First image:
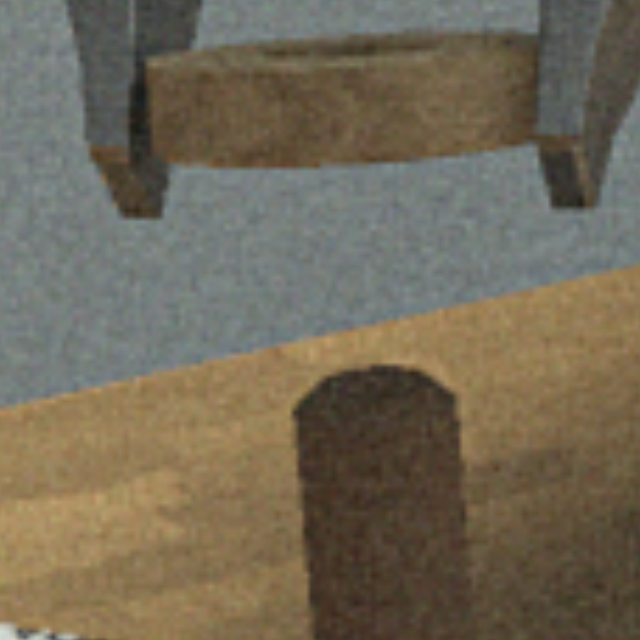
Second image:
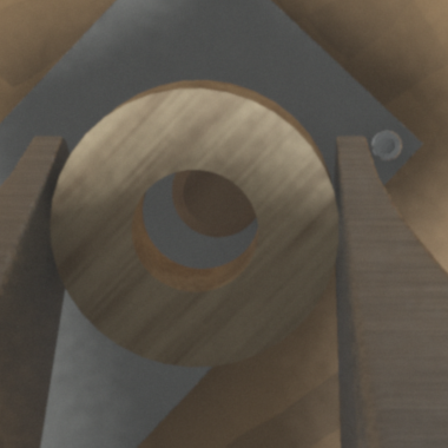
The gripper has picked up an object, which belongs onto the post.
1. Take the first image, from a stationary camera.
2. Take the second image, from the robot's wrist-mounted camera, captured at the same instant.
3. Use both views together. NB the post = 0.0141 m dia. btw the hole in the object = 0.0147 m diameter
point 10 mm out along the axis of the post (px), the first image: (364, 272)
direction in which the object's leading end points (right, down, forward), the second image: [-0.01, -0.15, 0.99]
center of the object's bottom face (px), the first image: (353, 142)

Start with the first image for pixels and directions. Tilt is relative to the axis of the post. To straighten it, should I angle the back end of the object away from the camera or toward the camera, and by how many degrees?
Toward the camera, 8 degrees
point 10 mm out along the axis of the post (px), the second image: (210, 201)
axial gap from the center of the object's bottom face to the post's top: 21.3 mm
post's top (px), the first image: (373, 384)
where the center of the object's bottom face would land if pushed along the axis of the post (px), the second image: (216, 191)
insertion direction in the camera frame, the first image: [0.08, 0.94, 0.33]
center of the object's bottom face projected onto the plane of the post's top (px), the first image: (373, 385)
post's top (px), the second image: (216, 192)
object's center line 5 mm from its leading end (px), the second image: (197, 224)
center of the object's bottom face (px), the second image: (201, 212)
